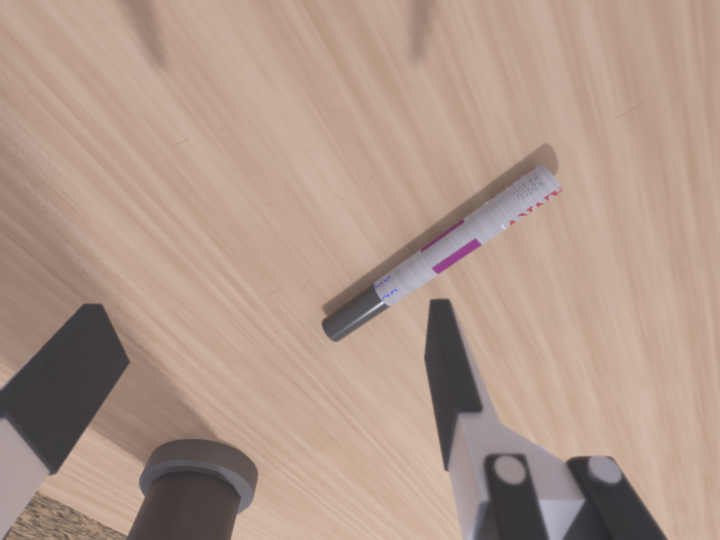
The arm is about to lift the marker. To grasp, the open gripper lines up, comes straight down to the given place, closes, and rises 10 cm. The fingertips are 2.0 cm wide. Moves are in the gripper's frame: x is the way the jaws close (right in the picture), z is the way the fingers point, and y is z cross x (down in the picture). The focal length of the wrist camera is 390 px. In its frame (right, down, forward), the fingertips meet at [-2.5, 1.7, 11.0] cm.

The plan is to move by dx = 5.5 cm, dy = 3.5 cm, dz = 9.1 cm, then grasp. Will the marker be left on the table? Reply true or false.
false
